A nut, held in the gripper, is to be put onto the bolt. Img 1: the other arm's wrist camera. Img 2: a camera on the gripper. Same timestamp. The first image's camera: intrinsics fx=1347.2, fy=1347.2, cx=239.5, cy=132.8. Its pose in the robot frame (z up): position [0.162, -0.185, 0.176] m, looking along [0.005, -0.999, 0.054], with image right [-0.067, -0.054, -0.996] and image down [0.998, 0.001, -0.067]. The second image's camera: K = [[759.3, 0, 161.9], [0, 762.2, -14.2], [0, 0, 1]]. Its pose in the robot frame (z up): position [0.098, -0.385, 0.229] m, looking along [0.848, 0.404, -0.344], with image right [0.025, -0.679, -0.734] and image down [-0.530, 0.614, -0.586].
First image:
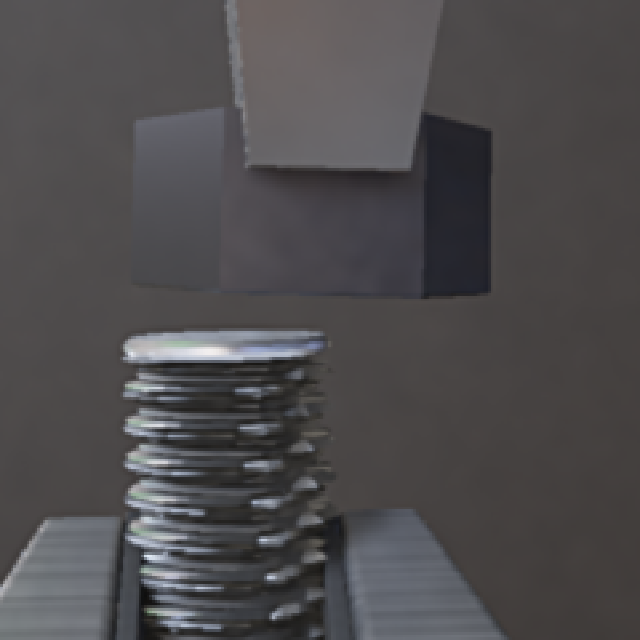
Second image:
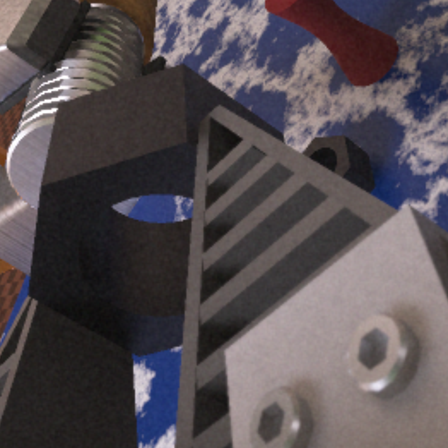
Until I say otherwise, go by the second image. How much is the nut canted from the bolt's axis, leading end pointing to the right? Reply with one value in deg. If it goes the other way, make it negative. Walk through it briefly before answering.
Leading end at x=161, y=168
10 mm back along its center line: x=161, y=218
If it were straight, that would be at x=158, y=215
The difference has a component of 2.6 px to the right
At about 7.45 px/mm, that's 2.6 / 7.45 = 0.3 mm
Its rear end leans asin(0.3 / 10) = 2° that way, so its leading end points to the left
=> -2

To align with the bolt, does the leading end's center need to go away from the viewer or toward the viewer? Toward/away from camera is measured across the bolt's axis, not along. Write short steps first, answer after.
The second image: leading end at x=161, y=168, bolt at x=68, y=172
The first image: leading end at x=310, y=290, bolt at x=227, y=335
Let g be the gap along the axis, d the offset away from the second image's camera, and s the offset to the right in the second image
s ≈ 13.7 mm
In the second image it looks -3.1 mm out along the axis: 0.63 g + 0.78 d - 0.07 s = -3.1
In the first image it looks 4.4 mm out along the axis: 1.0 g - 0.04 d + 0.03 s = 4.4
Solving: g = 3.8 mm, d = -5.8 mm
=> Away

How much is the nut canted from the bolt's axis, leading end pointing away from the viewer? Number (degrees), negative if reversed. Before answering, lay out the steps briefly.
If it were straight, the nut would be seen about 38° from end-on
It's seen about 40° from end-on
Its rear end leans 40 - 38 = 2° away from the viewer, so its leading end points toward the viewer
=> -2

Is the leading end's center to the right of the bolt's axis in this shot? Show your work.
Leading end at x=161, y=168, bolt at x=68, y=172
Gap along the axis ≈ 3.8 mm
Pushed straight on, it lands at x=161, y=153
Its miss has a component of 90.2 px to the right
Scale that way ≈ 6.59 px/mm
Offset = 90.2 / 6.59 = 13.7 mm
=> Yes
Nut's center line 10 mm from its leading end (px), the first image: x=312, y=192
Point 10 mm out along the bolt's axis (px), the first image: x=224, y=228
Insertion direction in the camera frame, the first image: [0.02, 0.99, -0.10]
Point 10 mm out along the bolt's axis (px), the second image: x=58, y=217
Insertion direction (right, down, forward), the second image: [0.03, -0.41, 0.91]
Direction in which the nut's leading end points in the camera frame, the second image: [0.00, -0.45, 0.89]
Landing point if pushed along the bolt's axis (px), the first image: x=311, y=327
